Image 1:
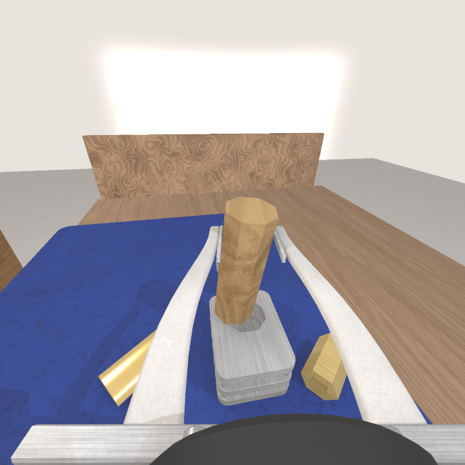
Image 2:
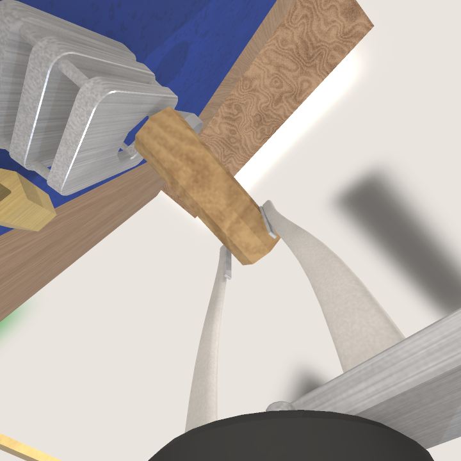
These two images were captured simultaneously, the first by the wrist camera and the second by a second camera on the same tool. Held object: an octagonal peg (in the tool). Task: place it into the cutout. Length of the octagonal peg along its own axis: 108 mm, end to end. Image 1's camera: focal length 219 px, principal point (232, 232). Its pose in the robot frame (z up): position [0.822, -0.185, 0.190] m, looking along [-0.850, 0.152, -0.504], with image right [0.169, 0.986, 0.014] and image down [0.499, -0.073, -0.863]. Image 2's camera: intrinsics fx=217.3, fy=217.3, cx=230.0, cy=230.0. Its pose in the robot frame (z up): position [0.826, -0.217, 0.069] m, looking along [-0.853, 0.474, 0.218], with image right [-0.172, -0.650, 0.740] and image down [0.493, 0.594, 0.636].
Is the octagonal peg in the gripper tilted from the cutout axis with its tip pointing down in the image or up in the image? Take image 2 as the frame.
up
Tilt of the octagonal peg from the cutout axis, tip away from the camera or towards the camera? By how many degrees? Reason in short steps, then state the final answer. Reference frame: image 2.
If it were straight, the octagonal peg would be seen about 73° from end-on
It's seen about 69° from end-on
Its rear end leans 73 - 69 = 4° towards the camera, so its tip points away from the camera
Answer: away, 4°
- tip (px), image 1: (233, 307)
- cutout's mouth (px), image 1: (245, 314)
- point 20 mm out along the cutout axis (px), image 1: (246, 299)
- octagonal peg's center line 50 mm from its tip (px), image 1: (239, 270)
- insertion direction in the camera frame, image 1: [-0.01, 0.86, 0.50]
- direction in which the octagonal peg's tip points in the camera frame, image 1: [-0.11, 0.81, 0.58]
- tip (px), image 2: (156, 129)
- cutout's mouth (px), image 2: (139, 139)
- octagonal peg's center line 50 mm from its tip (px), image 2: (207, 187)
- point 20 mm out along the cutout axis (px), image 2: (164, 161)
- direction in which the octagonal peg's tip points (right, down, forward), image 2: [-0.66, -0.73, -0.16]
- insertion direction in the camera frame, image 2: [-0.74, -0.64, -0.22]
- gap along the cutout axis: 3.6 mm
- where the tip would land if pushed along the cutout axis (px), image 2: (151, 125)
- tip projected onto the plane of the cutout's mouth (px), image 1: (233, 310)
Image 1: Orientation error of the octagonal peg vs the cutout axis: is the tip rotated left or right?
left
